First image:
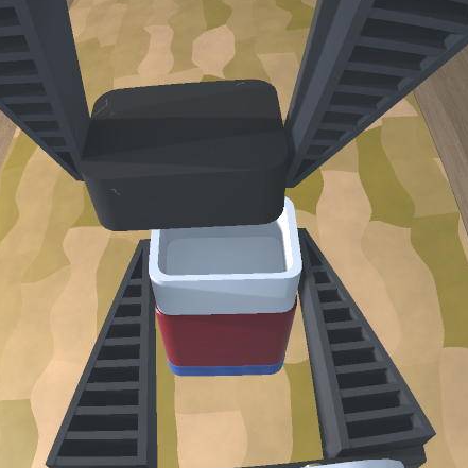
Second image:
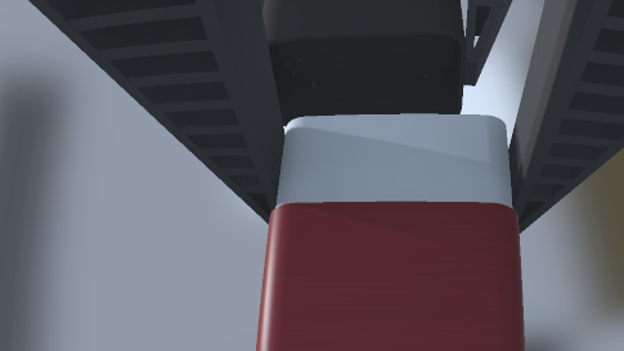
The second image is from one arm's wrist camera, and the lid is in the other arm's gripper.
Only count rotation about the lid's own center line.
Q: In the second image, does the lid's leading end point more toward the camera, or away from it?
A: Toward

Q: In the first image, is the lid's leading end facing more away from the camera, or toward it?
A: Away
